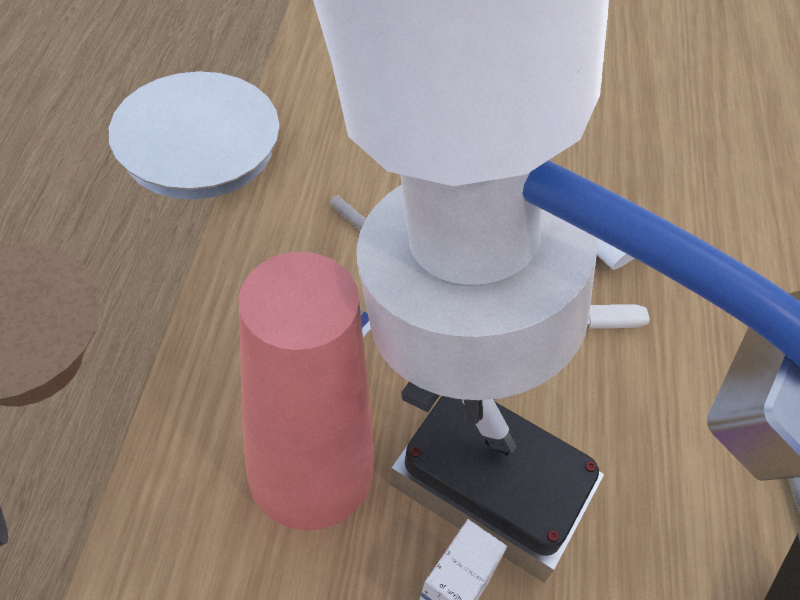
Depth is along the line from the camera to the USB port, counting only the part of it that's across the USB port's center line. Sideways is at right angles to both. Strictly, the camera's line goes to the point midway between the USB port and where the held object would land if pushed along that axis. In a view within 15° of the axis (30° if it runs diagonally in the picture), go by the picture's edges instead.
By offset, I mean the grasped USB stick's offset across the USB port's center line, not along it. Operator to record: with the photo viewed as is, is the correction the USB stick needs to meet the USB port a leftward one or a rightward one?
Leftward
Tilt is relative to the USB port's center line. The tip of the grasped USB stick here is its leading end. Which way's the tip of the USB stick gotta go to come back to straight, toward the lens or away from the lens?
Away
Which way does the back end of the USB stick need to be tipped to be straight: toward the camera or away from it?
The back end needs to be tipped toward the camera.
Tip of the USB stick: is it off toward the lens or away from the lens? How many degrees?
Toward the lens, 4°
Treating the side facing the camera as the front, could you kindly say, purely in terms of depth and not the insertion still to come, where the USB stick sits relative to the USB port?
In front of it
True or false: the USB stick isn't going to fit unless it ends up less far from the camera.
False
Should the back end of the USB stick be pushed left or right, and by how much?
Right, 33°
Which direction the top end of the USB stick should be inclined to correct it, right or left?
It should be inclined to the right.
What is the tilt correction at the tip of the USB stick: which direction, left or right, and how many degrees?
Left, 33°
